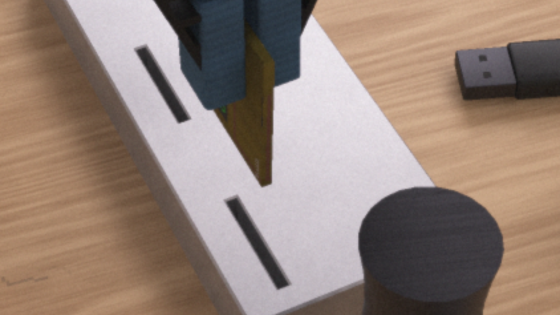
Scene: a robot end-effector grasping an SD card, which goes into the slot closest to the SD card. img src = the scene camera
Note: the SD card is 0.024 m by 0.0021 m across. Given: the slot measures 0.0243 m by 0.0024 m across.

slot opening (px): (256, 241)
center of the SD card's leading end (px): (239, 143)
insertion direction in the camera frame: [0.03, 0.64, 0.77]
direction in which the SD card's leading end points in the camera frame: [0.00, 0.66, 0.76]
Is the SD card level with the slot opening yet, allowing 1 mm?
no
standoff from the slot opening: 23 mm
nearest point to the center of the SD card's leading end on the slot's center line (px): (254, 167)
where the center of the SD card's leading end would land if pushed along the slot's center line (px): (242, 216)
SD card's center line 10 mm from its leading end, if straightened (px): (237, 107)
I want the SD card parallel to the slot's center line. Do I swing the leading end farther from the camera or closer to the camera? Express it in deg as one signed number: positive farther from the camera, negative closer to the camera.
1
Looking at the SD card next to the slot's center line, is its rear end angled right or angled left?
right
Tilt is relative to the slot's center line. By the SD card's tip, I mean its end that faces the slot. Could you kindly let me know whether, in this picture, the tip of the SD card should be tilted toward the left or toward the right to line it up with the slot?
The tip should be tilted toward the right.
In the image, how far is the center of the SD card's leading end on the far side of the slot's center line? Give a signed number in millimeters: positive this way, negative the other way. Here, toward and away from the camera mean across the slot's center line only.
6
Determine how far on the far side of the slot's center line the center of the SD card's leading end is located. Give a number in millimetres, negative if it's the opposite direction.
6
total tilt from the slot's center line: 2°
